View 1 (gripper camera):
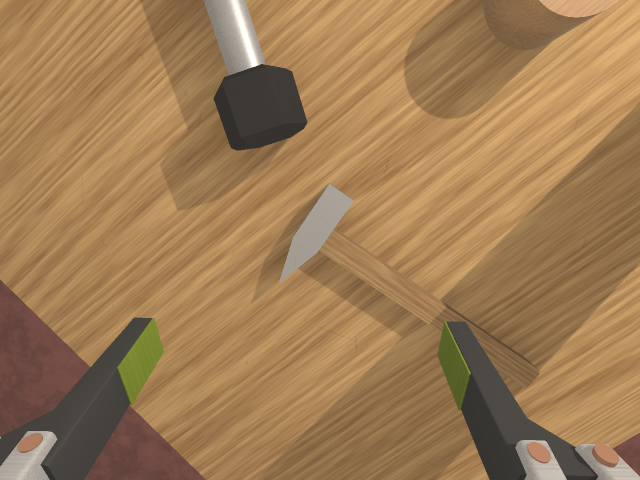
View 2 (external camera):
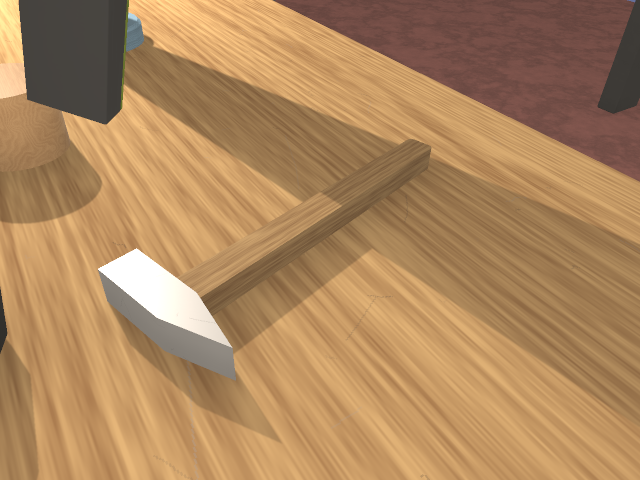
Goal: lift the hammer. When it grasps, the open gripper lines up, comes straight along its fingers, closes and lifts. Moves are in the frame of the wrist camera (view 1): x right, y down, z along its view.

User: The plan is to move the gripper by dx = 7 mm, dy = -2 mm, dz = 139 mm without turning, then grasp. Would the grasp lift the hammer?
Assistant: No
